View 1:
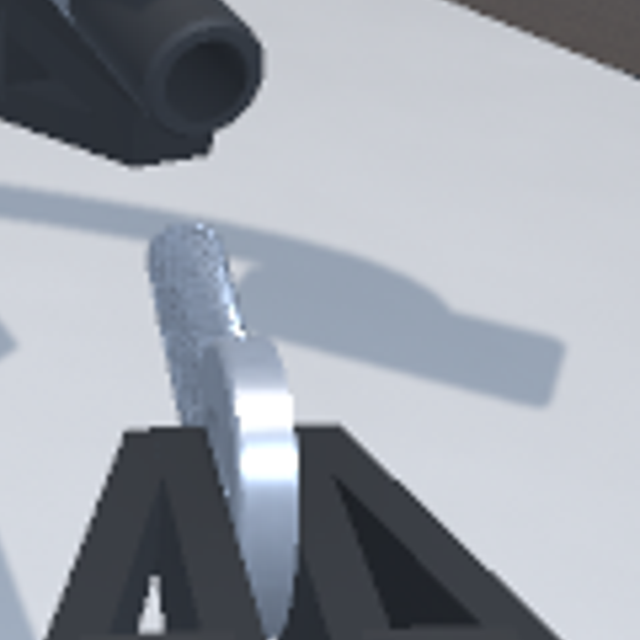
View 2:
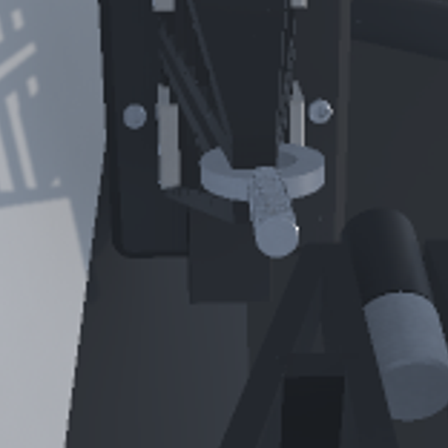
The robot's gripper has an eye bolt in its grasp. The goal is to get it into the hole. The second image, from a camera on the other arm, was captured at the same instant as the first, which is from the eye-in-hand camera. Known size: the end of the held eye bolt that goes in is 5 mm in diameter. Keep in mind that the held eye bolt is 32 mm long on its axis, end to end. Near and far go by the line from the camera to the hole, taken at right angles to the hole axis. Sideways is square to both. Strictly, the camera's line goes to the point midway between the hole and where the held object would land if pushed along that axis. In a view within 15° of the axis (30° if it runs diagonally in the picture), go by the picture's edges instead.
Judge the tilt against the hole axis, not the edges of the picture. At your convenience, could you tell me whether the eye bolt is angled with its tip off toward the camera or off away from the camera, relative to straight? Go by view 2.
Toward

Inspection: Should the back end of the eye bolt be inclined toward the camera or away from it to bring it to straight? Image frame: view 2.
The back end should be inclined 15° toward the camera.

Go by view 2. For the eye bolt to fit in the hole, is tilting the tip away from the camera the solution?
Yes

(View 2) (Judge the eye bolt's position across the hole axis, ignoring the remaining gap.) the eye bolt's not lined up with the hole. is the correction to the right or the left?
to the right

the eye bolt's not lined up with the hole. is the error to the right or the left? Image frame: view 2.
to the left

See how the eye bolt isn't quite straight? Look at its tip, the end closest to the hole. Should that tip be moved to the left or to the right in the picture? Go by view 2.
Left

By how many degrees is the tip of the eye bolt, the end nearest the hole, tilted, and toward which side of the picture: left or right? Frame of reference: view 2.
3° to the right

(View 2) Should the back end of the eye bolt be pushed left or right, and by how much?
Right, 3°
